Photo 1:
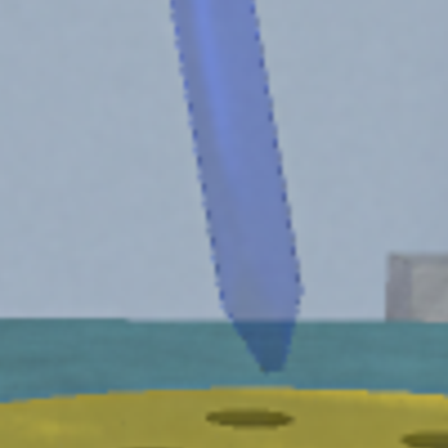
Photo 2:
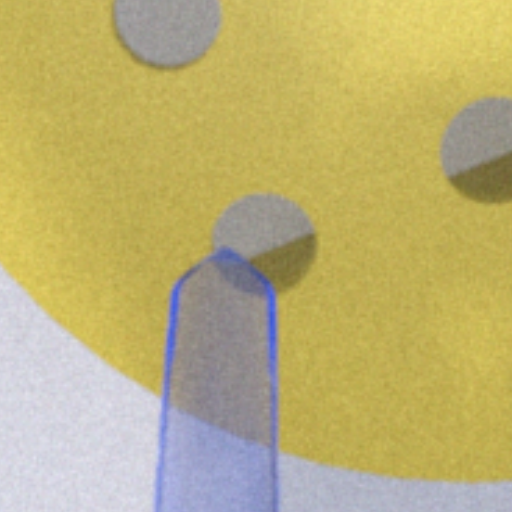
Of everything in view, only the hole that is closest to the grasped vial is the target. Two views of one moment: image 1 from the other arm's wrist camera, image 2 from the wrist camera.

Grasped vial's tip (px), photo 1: [273, 371]
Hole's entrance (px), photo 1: [249, 418]
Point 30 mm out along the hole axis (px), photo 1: [254, 246]
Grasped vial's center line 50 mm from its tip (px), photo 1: [226, 89]
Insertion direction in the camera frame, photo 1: [-0.02, 0.97, 0.26]
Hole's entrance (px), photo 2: [263, 245]
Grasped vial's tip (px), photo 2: [224, 258]
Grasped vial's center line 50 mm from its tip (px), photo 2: [217, 468]
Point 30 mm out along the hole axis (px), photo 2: [263, 298]
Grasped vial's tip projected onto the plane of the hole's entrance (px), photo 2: [225, 245]
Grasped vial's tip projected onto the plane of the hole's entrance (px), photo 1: [272, 414]
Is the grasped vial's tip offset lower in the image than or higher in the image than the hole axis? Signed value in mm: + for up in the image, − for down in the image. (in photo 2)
-0.1
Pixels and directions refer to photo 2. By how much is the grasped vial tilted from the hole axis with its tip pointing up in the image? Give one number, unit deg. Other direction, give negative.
16.1
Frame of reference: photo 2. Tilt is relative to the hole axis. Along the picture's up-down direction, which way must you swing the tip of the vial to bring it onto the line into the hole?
Downward
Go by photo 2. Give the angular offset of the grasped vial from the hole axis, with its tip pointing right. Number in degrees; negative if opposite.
-0.4
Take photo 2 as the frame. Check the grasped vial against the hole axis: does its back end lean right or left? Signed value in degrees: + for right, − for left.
0.4
